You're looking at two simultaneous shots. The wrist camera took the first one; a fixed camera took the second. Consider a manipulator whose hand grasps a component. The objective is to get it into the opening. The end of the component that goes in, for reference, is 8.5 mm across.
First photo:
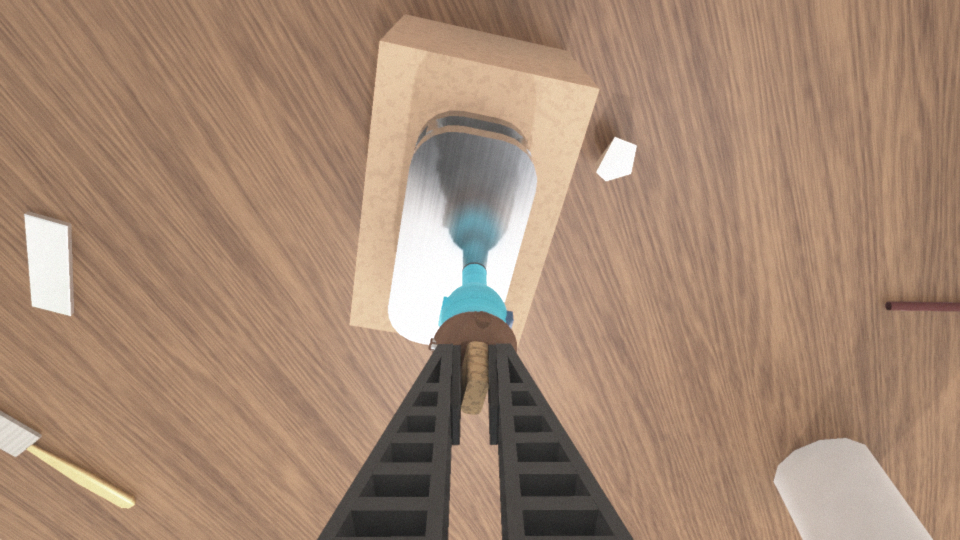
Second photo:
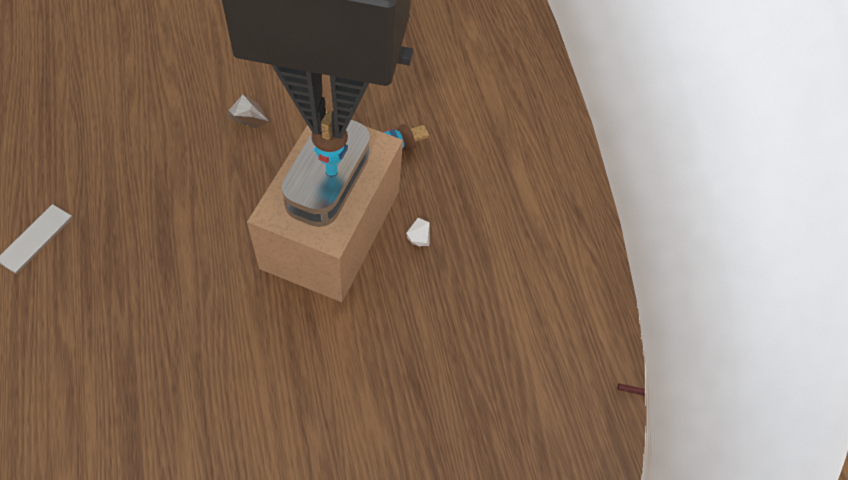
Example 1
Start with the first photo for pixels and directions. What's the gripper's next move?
It's lined up and straight, so push it straight in.
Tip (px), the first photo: (474, 274)
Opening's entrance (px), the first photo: (474, 273)
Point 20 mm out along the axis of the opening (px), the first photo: (474, 307)
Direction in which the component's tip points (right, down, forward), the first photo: [0.00, -0.53, 0.85]
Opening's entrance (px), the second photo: (331, 171)
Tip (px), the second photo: (331, 170)
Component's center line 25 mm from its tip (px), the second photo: (330, 149)
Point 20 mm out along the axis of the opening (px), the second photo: (330, 153)
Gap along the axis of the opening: 0.4 mm
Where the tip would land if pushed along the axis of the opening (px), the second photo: (331, 171)
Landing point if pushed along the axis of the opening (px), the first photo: (474, 273)

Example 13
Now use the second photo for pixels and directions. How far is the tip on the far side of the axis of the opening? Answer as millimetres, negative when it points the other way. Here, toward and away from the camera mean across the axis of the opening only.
0.0
